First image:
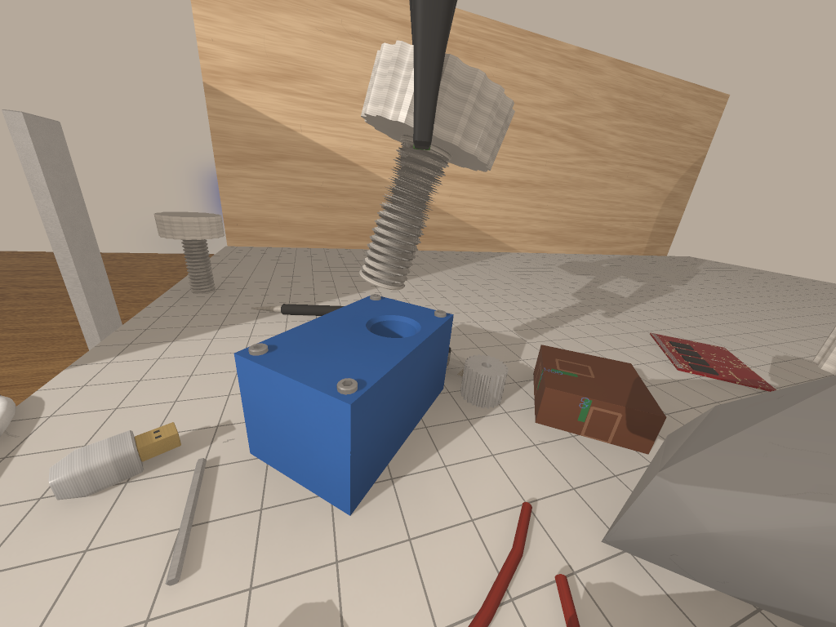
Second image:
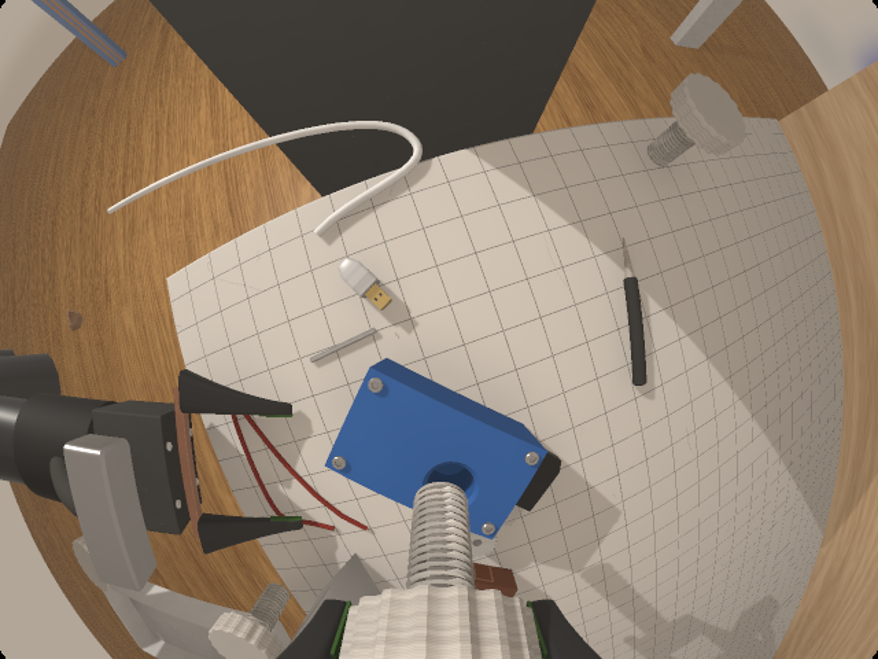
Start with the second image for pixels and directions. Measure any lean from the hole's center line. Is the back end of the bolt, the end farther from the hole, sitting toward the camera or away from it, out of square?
Away from it
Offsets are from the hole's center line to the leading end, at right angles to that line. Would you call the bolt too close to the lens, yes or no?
Yes
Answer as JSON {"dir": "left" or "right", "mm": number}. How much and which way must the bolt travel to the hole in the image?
{"dir": "right", "mm": 4.4}
